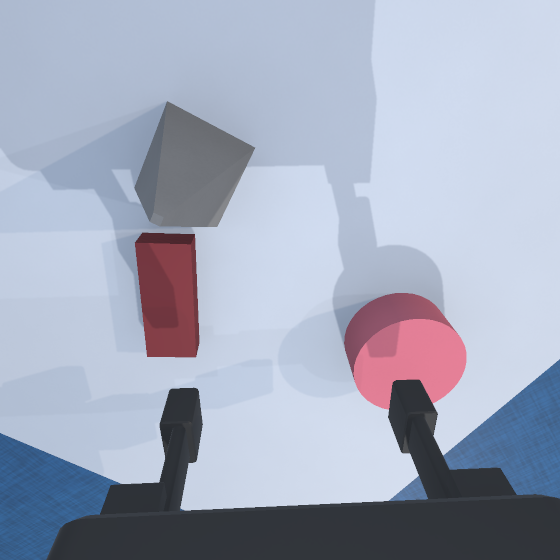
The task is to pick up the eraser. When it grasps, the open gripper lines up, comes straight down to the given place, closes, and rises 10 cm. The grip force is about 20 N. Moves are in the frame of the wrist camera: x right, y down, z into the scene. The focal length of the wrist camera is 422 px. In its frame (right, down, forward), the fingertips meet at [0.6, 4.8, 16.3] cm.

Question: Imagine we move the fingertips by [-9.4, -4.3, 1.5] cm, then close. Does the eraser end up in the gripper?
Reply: No

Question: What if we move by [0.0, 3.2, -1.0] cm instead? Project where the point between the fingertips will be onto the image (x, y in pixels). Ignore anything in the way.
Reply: [297, 500]

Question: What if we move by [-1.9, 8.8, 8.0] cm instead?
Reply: [257, 515]

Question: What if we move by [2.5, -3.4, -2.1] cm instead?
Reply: [371, 321]

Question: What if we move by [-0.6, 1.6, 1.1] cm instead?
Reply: [281, 434]
